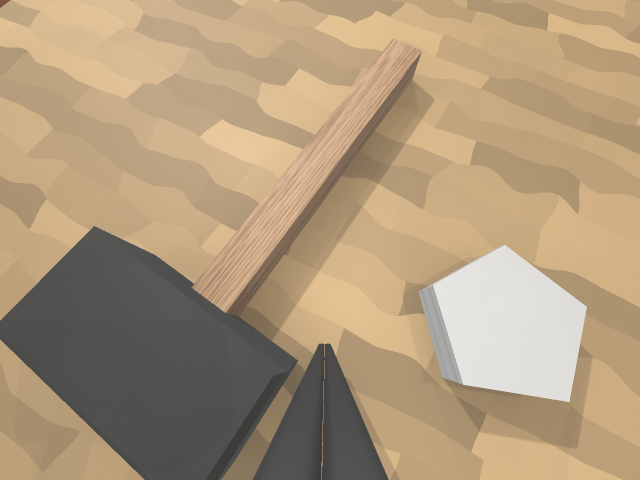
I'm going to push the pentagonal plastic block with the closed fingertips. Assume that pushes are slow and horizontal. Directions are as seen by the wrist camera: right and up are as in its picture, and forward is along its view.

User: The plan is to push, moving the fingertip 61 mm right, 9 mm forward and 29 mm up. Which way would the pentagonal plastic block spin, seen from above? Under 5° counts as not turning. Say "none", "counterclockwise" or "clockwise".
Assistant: clockwise

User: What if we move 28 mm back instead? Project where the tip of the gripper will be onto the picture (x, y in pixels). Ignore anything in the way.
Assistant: (325, 383)

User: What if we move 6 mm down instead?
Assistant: (324, 364)

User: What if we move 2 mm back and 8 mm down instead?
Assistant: (324, 370)

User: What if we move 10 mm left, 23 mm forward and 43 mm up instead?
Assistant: (305, 261)
